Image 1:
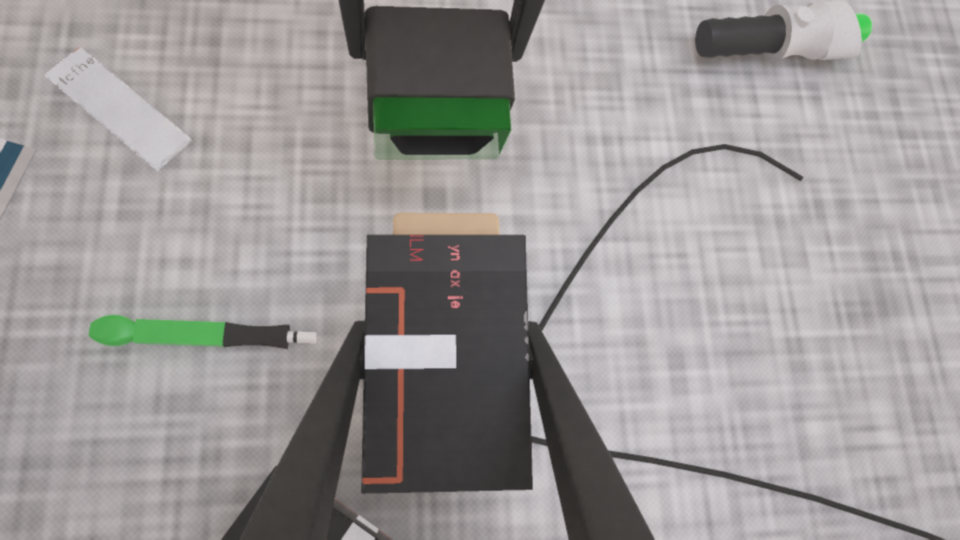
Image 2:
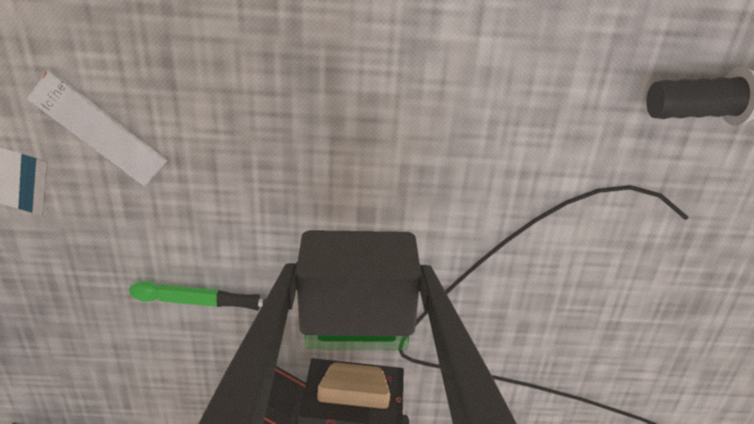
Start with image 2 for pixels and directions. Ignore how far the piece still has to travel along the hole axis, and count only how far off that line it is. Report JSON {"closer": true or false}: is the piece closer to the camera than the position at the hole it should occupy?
{"closer": true}

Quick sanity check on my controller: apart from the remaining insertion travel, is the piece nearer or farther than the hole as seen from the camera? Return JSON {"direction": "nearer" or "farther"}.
{"direction": "nearer"}

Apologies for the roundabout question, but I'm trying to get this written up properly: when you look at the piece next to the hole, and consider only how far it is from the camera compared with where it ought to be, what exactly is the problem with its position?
It's too close to the camera

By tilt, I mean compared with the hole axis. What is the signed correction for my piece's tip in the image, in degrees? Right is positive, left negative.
-2.7°
